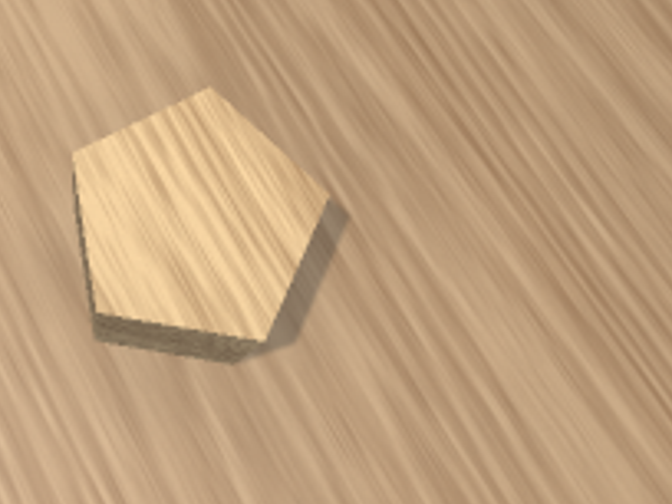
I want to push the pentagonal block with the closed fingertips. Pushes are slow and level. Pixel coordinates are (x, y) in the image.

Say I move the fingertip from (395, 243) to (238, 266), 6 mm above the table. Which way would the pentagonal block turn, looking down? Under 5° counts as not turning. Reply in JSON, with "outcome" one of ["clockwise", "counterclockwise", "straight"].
{"outcome": "straight"}
